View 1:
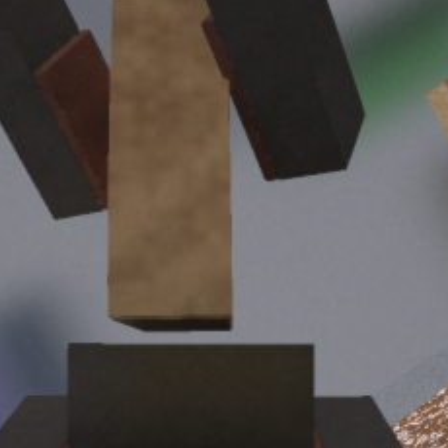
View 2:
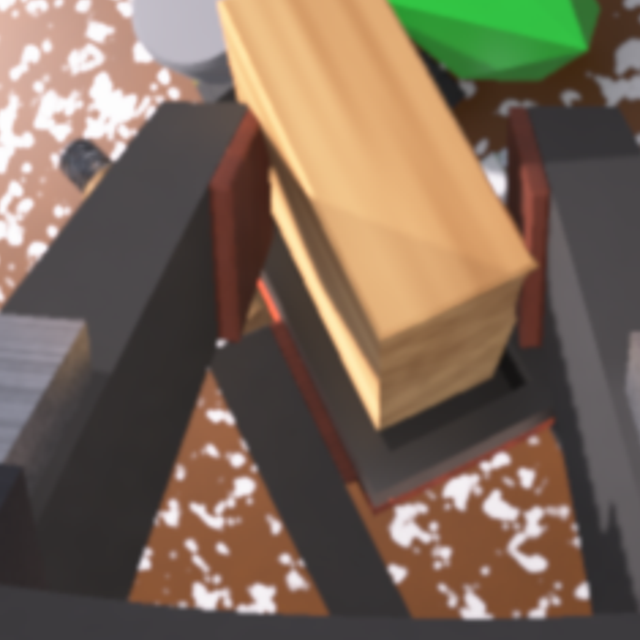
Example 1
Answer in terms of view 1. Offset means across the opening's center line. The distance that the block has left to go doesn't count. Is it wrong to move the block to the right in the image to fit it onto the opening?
No
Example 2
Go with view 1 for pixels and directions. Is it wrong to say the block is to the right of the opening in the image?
Yes
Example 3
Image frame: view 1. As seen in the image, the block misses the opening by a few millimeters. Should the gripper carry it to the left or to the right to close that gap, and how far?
To the right, 2.6 mm
